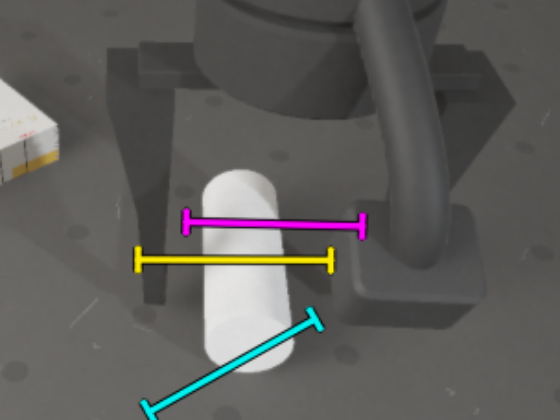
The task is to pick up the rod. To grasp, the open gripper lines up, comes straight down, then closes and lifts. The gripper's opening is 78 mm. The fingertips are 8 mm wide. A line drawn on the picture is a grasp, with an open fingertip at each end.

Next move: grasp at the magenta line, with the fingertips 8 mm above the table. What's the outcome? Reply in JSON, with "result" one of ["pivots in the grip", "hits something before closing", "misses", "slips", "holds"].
{"result": "holds"}
